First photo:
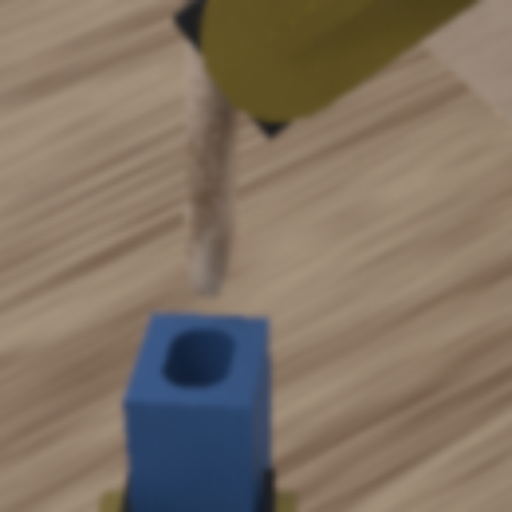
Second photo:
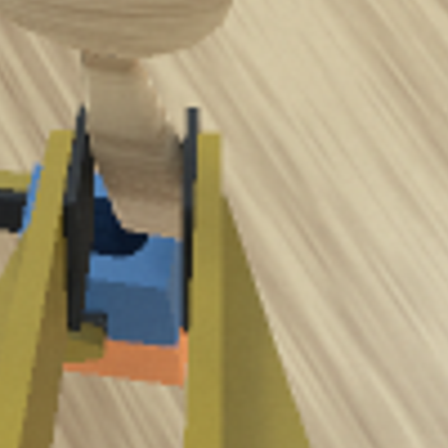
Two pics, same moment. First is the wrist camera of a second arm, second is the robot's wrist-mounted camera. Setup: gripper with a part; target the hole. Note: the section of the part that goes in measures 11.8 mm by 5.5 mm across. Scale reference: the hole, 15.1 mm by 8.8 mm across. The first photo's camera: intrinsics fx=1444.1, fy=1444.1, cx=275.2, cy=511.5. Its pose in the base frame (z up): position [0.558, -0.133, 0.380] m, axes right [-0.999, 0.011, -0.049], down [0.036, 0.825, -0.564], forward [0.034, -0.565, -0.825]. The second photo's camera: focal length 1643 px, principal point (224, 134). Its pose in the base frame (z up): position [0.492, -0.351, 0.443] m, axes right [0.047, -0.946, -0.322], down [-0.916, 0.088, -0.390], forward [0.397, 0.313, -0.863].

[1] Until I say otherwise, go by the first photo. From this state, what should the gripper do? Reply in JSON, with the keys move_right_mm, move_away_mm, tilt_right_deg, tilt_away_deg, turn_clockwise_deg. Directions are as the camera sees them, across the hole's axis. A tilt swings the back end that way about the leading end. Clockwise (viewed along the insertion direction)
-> {"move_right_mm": -1.8, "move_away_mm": -9.2, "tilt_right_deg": -3, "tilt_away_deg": 2, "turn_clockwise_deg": -2}
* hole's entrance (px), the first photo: (199, 357)
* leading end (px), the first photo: (209, 284)
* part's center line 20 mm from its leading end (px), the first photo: (213, 144)
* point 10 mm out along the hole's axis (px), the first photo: (196, 289)
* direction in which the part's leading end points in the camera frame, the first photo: [-0.05, 0.78, 0.63]
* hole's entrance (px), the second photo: (99, 225)
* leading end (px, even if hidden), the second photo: (160, 223)
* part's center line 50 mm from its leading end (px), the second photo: (125, 112)
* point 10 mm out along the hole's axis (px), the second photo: (93, 203)
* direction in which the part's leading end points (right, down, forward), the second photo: [0.04, 0.31, 0.95]
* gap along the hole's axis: 5.8 mm
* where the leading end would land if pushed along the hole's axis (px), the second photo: (162, 235)
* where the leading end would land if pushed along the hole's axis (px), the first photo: (211, 321)
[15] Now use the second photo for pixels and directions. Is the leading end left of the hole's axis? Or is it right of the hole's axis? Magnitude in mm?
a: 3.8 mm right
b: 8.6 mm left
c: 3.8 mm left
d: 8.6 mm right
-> d
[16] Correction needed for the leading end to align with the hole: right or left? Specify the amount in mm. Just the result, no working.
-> left, 8.6 mm
